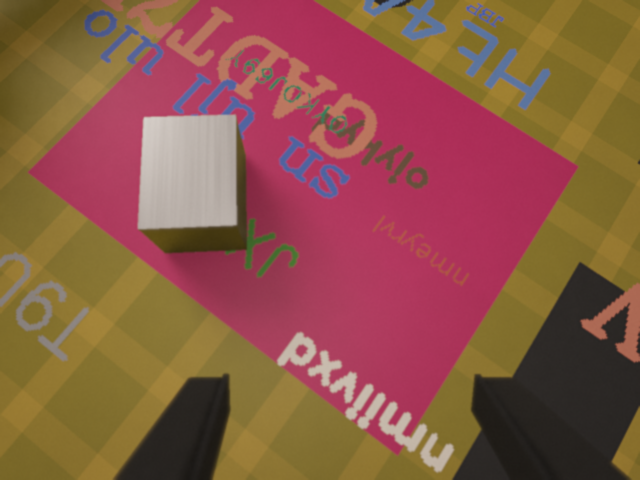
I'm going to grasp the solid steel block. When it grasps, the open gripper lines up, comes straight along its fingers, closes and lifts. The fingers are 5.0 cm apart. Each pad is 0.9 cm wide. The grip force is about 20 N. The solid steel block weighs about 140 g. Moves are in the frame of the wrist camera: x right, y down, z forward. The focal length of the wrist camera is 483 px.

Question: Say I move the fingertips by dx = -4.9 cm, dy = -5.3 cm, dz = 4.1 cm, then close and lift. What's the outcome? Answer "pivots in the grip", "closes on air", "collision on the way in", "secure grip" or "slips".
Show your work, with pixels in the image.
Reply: Open fingertips: [88, 164] and [261, 167]
Their height above the table: 0.7 cm
Way in: clear.
The fingers overlap it by 2.2 cm from their tips.
Width at the pads: 2.4 cm
Once gripped, the pads press on it head-on.
Weight: about 140 g
Center of mass: [198, 187]
The pads can hold that.
Answer: secure grip
